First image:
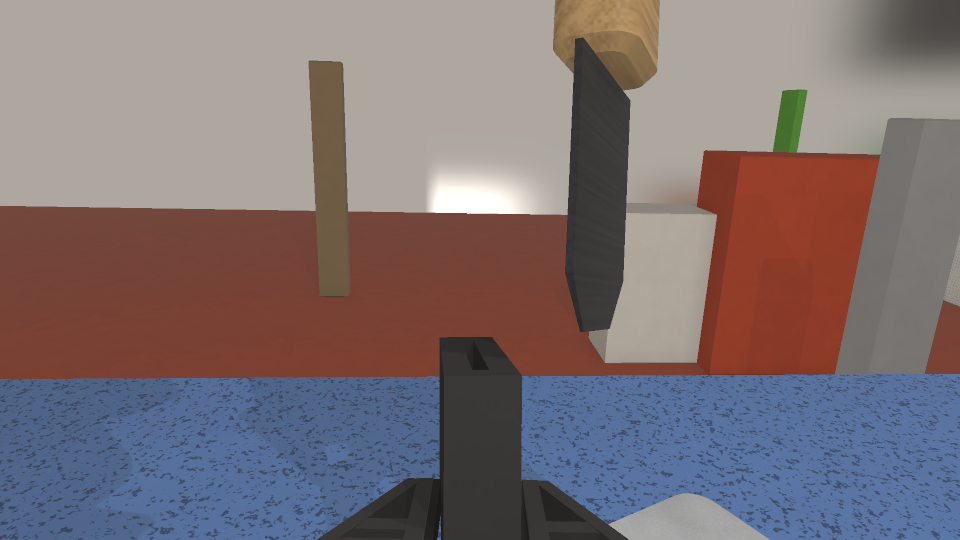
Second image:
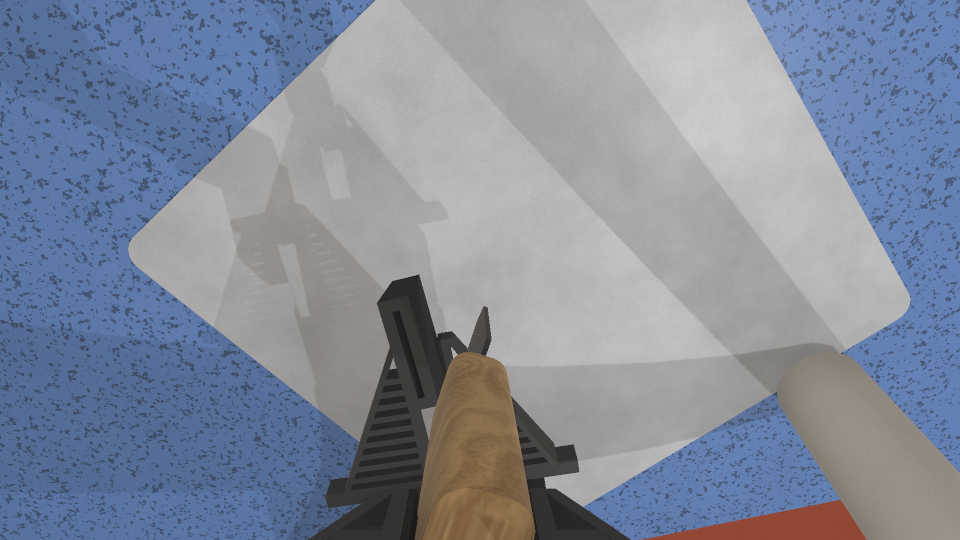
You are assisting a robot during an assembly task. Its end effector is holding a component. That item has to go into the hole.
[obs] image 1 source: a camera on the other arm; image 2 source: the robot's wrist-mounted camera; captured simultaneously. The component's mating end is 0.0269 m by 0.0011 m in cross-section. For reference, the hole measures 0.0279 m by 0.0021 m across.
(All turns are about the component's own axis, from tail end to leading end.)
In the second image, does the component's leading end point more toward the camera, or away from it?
Away

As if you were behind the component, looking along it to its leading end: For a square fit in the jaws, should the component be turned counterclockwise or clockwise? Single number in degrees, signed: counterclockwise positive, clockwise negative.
18
